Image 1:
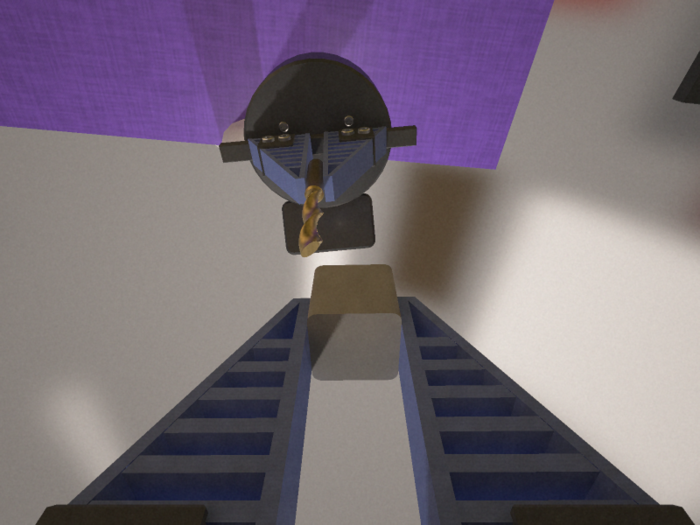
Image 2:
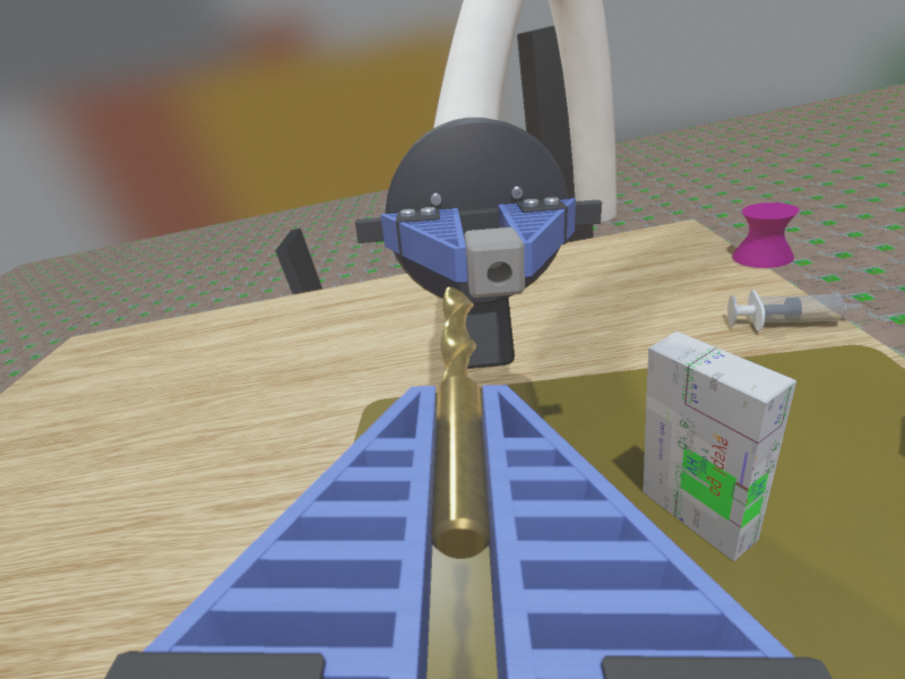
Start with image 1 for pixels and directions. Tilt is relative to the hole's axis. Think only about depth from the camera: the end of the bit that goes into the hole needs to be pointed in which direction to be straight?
Toward the camera

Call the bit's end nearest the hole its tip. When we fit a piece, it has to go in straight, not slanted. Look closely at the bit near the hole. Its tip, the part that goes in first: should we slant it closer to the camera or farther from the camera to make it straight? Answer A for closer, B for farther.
A

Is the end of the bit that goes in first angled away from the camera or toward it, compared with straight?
away

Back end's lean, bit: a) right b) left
b

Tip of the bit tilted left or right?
Right

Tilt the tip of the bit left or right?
Left

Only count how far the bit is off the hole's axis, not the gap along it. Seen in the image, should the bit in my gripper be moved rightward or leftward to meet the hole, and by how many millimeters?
Rightward, 12.7 mm

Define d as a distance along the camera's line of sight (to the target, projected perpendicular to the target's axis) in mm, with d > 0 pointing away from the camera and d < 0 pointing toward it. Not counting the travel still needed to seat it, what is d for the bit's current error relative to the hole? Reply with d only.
5.4
